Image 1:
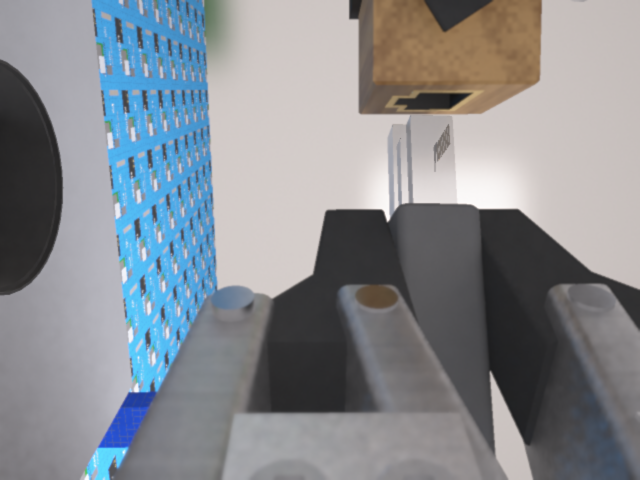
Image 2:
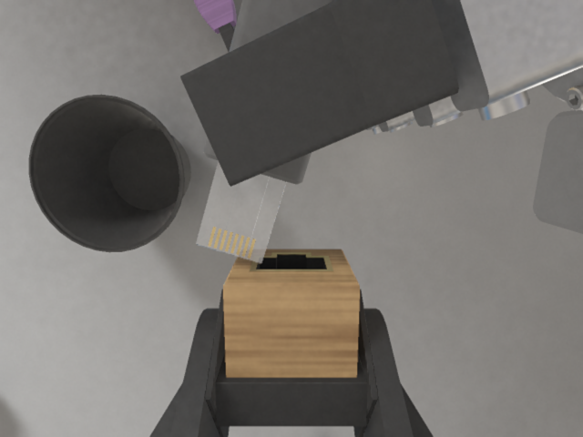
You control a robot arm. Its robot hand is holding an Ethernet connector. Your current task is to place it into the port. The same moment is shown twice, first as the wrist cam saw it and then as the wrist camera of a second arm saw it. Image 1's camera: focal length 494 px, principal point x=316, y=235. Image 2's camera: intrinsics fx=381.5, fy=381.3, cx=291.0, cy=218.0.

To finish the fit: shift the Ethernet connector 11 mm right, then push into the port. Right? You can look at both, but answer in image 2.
Not yet. Tilt the Ethernet connector's rear end 17 degrees left, pivoting on its tip. Then make that move, and guide it straight in.
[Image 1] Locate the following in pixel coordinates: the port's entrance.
x=435, y=101
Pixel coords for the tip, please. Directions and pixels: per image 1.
x=422, y=130
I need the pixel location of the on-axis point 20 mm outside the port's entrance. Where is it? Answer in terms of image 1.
x=434, y=239
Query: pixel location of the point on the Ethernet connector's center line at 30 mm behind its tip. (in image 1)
x=430, y=312
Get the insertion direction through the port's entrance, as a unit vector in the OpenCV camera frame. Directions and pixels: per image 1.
[0.00, -1.00, -0.06]
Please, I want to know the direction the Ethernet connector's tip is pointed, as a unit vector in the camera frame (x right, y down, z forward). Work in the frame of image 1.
[0.01, -0.97, 0.23]
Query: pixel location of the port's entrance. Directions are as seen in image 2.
x=291, y=263
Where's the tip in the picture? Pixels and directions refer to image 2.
x=231, y=250
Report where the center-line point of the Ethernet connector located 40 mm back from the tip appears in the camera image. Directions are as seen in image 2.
x=298, y=19
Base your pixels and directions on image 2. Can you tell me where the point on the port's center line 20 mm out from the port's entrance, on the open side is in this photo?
x=291, y=151
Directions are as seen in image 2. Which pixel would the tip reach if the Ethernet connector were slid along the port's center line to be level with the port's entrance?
x=232, y=264
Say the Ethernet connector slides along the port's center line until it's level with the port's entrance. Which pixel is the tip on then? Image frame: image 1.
x=422, y=114
